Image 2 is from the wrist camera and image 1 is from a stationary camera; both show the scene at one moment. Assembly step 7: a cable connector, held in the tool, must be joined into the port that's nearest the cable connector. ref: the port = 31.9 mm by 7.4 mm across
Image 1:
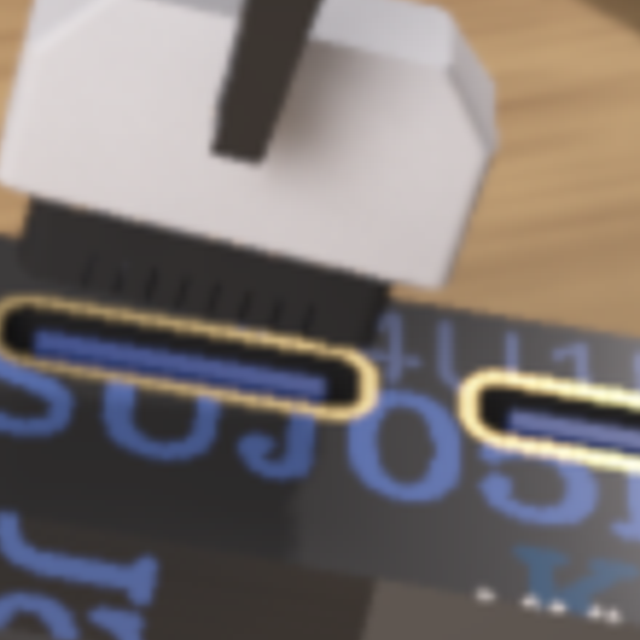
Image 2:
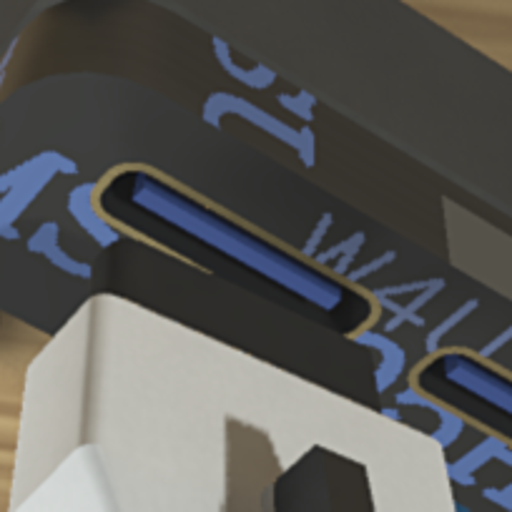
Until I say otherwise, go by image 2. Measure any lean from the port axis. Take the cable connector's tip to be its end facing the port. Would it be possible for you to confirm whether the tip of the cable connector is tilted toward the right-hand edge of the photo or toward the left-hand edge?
It is tilted toward the left-hand edge.
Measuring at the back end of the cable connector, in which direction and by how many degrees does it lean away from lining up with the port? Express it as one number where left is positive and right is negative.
-6°
